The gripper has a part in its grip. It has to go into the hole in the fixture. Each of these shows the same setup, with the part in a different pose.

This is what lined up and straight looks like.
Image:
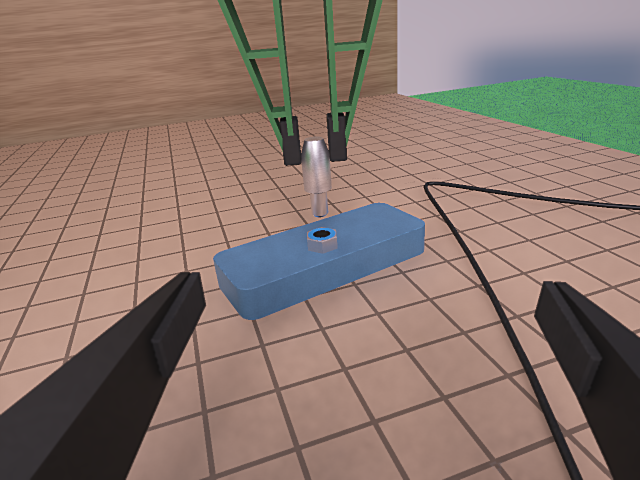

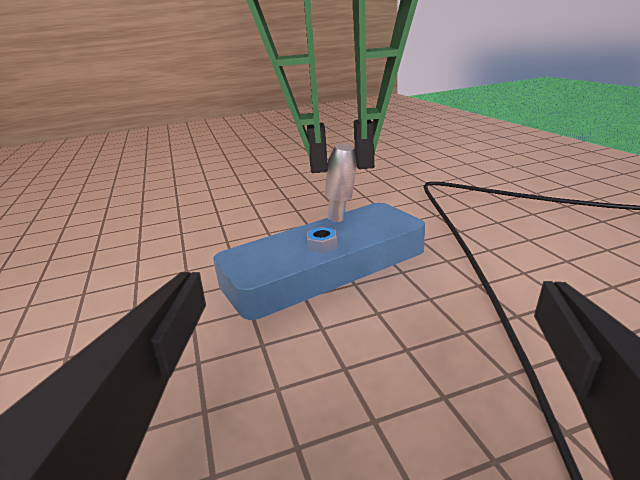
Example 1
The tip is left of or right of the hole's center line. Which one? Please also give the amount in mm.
right, 7.3 mm
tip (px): (335,219)
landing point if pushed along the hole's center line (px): (336,233)

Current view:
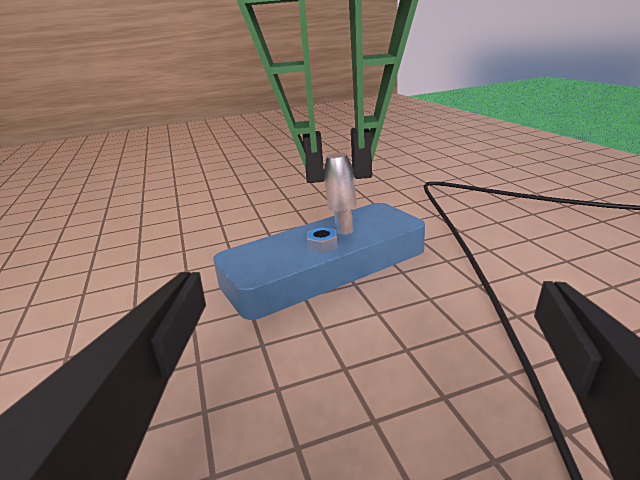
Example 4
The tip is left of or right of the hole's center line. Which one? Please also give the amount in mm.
right, 11.5 mm
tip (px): (345,232)
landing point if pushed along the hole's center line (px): (345,242)

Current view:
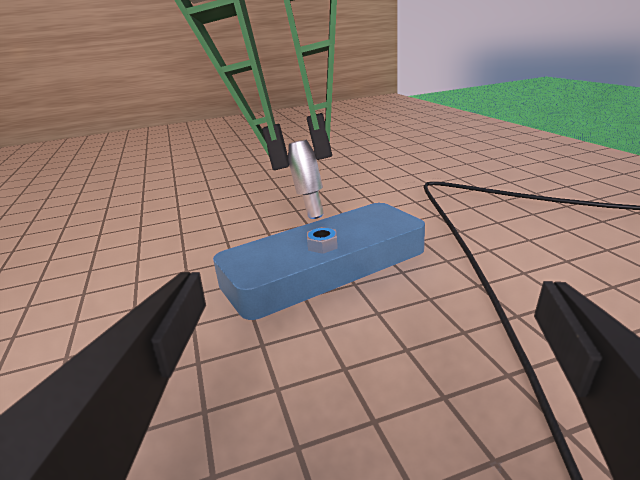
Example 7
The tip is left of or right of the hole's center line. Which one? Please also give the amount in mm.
left, 1.9 mm
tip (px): (316,217)
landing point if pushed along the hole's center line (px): (317,233)

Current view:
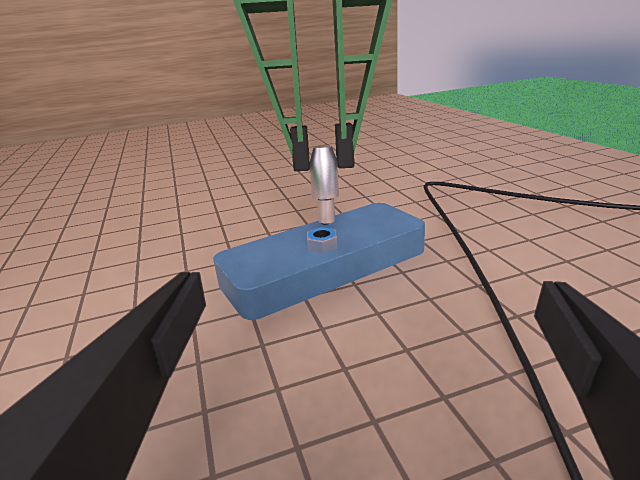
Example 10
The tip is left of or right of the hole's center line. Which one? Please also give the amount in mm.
right, 3.1 mm
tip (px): (327,223)
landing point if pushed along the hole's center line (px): (327,232)
